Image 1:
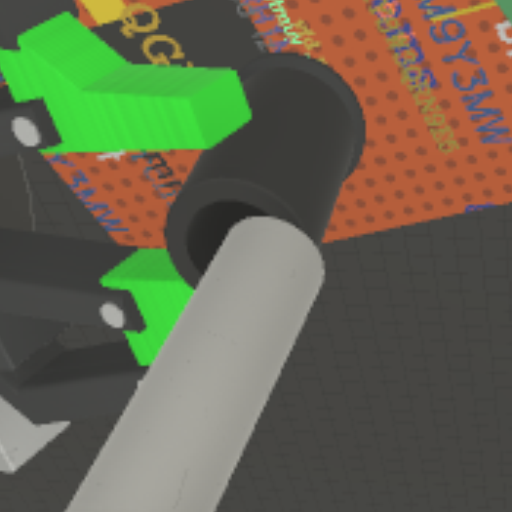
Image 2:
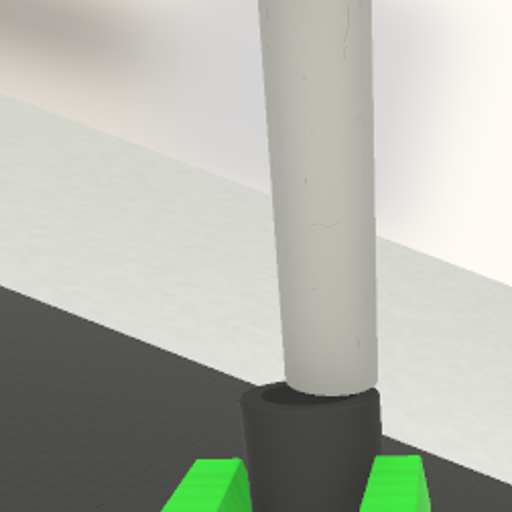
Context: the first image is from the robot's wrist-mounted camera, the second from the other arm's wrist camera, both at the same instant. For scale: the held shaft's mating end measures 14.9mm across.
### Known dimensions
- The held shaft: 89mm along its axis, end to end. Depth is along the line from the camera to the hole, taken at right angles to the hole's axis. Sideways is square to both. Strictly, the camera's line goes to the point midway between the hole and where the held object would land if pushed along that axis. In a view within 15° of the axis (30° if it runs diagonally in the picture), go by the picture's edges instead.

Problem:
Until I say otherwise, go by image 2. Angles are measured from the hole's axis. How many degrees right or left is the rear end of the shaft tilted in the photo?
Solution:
2° right.
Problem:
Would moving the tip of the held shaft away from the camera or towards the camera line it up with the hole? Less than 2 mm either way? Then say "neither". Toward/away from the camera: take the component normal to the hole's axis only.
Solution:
Towards
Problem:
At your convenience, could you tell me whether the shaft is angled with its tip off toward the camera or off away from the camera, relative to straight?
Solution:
Away
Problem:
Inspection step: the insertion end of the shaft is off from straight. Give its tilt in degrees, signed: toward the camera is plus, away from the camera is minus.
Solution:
-9°
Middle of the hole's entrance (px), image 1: (238, 249)
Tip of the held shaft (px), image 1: (274, 260)
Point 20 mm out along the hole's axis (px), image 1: (206, 319)
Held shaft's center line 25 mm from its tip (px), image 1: (218, 367)
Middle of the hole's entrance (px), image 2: (310, 393)
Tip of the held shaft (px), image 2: (332, 378)
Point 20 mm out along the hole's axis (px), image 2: (299, 267)
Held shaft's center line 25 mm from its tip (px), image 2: (325, 227)
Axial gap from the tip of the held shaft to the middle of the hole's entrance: 1.4 mm
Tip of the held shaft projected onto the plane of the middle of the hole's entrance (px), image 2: (333, 386)
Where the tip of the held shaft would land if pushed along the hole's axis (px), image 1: (276, 256)
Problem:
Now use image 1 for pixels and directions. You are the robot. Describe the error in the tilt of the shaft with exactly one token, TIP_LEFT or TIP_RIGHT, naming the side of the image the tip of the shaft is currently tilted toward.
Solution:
TIP_RIGHT
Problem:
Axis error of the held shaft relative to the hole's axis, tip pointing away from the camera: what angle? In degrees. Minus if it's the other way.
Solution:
-9
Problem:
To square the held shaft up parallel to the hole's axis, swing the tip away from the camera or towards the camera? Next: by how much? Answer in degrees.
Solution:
9° away
